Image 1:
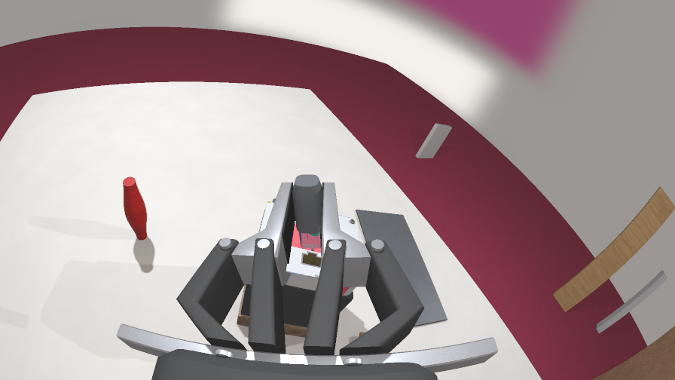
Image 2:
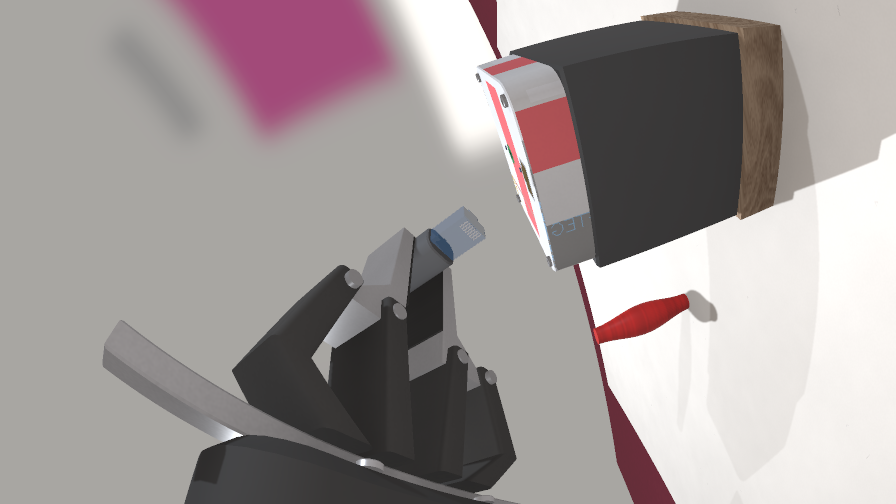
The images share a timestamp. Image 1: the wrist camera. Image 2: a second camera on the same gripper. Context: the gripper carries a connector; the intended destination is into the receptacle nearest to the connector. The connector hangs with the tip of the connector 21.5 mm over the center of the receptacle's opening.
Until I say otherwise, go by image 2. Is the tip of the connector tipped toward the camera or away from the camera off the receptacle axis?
toward
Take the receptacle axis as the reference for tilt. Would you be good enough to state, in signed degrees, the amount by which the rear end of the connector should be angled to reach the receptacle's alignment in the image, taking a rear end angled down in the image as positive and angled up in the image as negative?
-16°
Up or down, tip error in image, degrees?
Up 16°
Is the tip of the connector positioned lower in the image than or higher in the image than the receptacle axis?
lower
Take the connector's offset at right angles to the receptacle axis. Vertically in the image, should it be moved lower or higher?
Higher
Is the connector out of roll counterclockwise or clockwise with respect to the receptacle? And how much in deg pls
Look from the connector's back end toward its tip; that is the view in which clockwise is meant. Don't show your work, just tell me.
0°
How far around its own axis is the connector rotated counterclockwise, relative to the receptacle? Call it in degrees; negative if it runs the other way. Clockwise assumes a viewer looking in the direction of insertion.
0
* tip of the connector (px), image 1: (311, 244)
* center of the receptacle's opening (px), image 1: (311, 260)
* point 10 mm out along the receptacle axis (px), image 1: (316, 251)
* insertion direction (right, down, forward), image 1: [-0.34, 0.71, 0.62]
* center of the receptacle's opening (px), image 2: (527, 179)
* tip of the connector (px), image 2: (474, 221)
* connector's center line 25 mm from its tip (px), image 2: (420, 260)
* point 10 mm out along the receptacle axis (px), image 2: (499, 188)
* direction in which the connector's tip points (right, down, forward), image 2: [0.75, -0.52, -0.41]
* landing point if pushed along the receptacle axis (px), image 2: (534, 201)
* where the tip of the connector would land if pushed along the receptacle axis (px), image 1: (301, 263)
